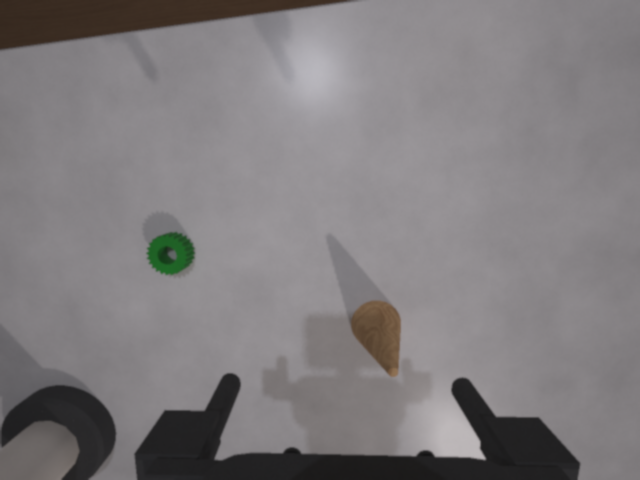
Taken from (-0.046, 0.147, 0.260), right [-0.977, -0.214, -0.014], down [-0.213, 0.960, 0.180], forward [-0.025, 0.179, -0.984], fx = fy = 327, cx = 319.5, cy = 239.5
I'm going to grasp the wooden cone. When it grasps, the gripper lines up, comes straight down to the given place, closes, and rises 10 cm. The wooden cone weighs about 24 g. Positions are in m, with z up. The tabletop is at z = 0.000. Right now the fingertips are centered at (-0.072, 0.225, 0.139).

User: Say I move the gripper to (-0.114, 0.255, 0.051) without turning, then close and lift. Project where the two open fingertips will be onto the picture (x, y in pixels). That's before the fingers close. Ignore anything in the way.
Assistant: (326, 355) and (449, 358)

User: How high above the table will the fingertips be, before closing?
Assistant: 0.051 m

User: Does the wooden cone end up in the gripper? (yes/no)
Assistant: yes

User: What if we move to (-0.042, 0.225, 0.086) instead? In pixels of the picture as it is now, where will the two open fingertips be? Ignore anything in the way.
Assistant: (214, 314) and (364, 317)

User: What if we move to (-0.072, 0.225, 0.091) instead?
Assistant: (263, 329) and (416, 331)
